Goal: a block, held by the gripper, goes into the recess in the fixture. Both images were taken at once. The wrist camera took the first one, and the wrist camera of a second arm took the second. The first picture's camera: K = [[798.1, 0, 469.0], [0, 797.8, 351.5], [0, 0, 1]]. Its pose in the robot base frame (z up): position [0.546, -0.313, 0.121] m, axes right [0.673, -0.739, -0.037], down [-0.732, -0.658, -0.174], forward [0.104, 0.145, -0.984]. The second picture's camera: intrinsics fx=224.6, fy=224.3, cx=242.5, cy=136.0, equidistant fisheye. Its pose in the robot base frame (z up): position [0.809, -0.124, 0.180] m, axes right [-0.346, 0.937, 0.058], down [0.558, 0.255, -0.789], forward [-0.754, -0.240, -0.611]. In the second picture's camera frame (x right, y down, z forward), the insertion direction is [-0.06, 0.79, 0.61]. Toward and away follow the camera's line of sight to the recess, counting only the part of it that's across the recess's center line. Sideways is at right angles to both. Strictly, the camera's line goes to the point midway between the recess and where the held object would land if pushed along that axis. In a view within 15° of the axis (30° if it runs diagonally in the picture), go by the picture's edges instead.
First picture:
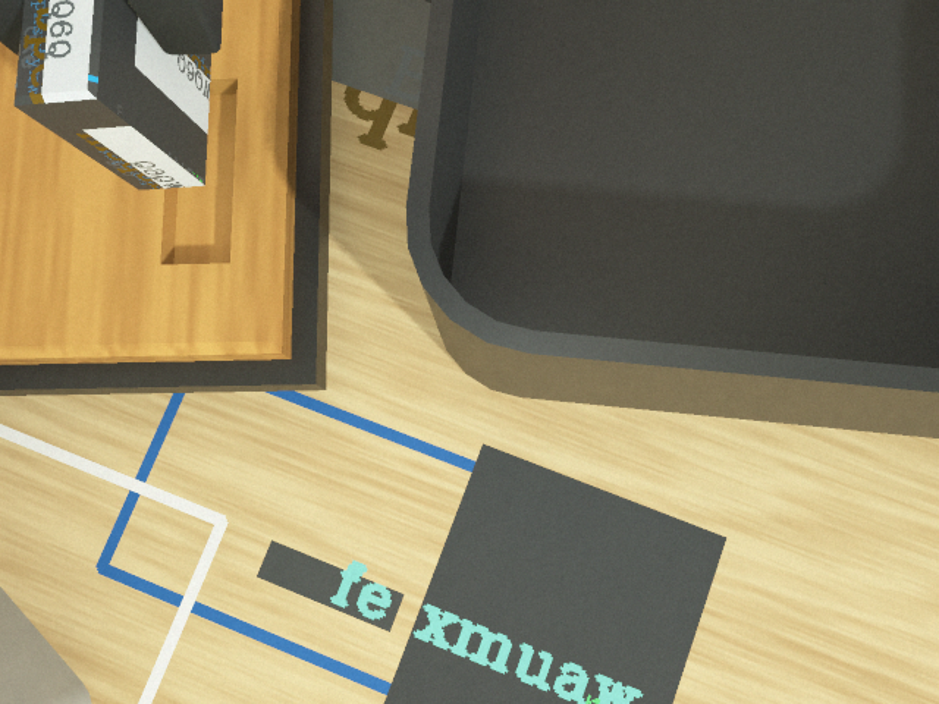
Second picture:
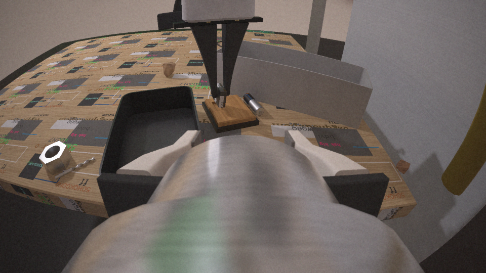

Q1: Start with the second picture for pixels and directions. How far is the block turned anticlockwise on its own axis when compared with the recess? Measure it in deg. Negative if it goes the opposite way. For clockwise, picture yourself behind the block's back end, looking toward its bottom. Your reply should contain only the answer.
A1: 0
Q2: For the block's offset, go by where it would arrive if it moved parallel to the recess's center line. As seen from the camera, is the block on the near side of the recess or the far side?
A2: near
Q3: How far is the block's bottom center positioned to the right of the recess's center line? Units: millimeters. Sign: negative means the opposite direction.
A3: 2.1
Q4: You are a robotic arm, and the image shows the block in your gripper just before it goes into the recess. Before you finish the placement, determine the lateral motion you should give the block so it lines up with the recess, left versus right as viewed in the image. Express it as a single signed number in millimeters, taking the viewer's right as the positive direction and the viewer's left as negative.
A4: -2.1 mm
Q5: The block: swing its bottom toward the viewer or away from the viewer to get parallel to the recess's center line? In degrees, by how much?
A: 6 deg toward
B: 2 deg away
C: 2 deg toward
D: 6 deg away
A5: B
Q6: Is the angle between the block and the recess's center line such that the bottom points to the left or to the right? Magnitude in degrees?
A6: left, 6 deg
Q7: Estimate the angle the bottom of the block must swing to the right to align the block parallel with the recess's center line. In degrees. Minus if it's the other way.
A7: 6
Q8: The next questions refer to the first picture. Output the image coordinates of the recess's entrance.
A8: (199, 169)
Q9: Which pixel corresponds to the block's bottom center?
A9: (179, 93)
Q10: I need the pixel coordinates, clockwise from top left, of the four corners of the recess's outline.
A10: (170, 80), (237, 78), (230, 263), (160, 264)
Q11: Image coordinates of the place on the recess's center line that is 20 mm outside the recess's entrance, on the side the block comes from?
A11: (138, 103)
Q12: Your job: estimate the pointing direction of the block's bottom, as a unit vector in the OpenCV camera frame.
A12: [0.14, 0.17, 0.98]
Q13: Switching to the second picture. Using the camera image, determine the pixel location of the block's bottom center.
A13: (218, 103)
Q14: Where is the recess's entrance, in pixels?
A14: (217, 105)
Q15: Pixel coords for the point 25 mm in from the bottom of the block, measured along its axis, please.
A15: (220, 87)
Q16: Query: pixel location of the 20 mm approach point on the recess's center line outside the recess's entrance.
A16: (217, 93)
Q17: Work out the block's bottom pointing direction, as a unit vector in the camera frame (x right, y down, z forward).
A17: [-0.15, 0.81, 0.57]
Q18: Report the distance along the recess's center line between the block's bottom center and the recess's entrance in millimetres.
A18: 8.5 mm
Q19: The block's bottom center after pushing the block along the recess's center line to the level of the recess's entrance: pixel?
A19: (218, 108)
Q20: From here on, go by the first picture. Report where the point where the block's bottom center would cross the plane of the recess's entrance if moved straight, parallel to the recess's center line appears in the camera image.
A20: (202, 122)
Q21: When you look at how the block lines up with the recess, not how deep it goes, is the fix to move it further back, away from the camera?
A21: No
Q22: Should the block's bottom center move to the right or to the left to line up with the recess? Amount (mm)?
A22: left, 4.8 mm
